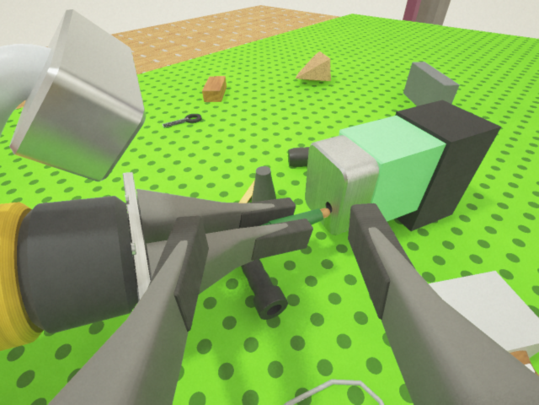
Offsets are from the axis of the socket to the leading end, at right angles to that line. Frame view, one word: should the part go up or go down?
up
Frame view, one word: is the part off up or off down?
down
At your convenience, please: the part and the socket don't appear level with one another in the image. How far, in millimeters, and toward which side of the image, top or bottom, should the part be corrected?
Toward the top, 2.6 mm
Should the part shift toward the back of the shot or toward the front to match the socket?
Toward the front
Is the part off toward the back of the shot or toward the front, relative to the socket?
Toward the back
